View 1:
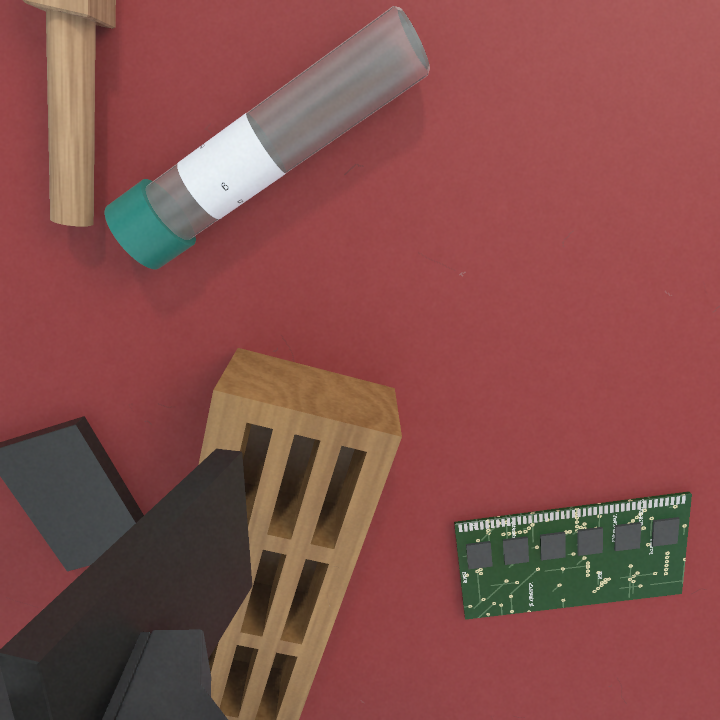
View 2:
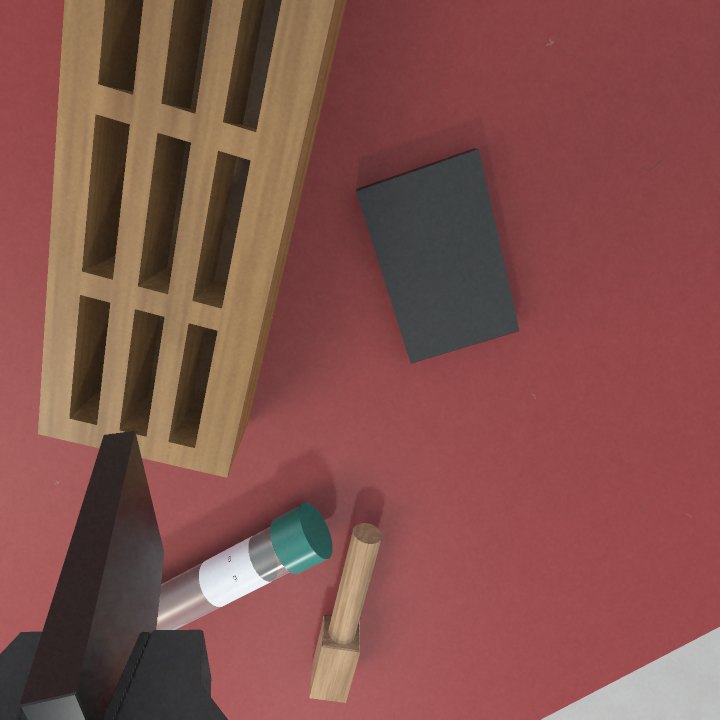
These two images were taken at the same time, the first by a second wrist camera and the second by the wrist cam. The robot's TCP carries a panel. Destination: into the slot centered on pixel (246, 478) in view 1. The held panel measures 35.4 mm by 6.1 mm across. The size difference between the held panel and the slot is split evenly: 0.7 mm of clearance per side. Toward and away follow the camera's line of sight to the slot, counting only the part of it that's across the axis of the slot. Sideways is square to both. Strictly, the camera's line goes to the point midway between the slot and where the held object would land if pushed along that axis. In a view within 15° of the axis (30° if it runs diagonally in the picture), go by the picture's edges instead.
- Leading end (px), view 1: (235, 519)
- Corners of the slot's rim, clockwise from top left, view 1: (246, 422), (273, 429), (247, 530), (222, 524)
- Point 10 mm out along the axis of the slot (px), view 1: (239, 500)
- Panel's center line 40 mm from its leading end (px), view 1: (121, 664)
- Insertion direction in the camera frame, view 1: [0.00, -0.38, 0.92]
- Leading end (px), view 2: (136, 497)
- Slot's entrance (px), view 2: (191, 388)
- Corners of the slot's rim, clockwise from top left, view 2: (188, 323), (217, 330), (195, 448), (168, 441)
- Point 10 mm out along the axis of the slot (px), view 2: (180, 405)
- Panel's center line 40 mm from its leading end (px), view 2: (105, 666)
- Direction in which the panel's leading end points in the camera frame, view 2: [-0.24, -0.45, 0.86]
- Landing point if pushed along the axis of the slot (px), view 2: (180, 426)
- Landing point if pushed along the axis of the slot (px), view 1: (259, 444)
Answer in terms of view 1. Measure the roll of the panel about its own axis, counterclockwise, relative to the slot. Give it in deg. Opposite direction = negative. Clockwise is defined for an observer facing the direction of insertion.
17
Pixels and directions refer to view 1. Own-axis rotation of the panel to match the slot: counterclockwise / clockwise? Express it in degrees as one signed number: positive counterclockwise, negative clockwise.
-17
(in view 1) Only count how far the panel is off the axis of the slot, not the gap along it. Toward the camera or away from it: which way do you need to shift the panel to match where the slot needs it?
Away
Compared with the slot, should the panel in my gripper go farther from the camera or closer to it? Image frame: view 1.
It should go farther from the camera.
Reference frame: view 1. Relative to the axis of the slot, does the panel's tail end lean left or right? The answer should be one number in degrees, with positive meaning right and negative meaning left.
-14
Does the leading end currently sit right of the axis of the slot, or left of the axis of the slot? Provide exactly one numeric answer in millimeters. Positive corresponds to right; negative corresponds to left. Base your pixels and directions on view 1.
0
